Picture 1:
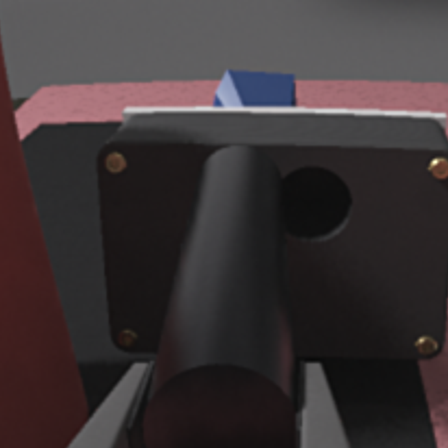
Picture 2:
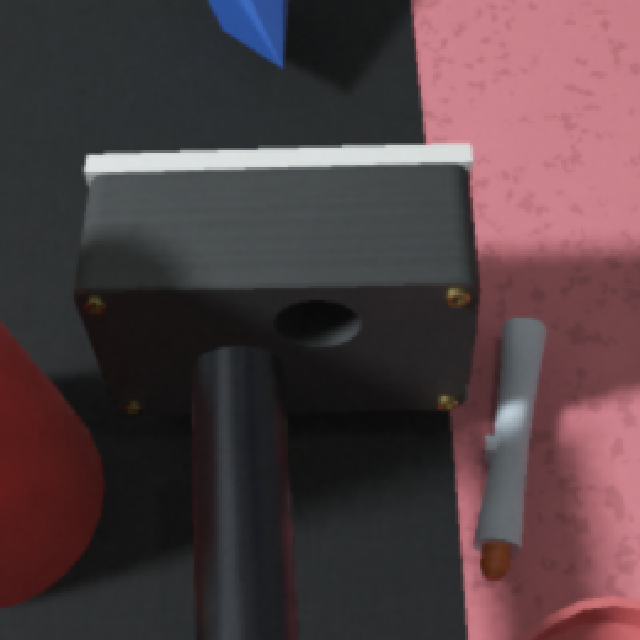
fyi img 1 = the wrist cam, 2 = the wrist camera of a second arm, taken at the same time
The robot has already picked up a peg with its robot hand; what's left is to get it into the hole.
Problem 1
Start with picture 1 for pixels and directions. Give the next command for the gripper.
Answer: Tilt the peg's rear end 4° left, pivoting on its tip. Shift the peg 0.0183 m right and 0.0073 m to the far side. Then guide it straight in.
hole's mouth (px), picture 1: [312, 204]
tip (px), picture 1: [239, 186]
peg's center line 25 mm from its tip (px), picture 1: [236, 222]
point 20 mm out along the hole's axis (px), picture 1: [310, 231]
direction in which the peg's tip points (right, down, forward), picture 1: [-0.06, -0.48, 0.87]
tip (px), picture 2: [238, 369]
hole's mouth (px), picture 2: [317, 324]
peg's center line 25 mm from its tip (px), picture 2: [241, 471]
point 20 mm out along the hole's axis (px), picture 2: [316, 399]
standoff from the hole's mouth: 0.0177 m
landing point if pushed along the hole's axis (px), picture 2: [241, 303]
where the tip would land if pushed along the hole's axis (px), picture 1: [246, 166]

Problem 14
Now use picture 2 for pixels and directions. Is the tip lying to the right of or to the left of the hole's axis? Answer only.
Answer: left
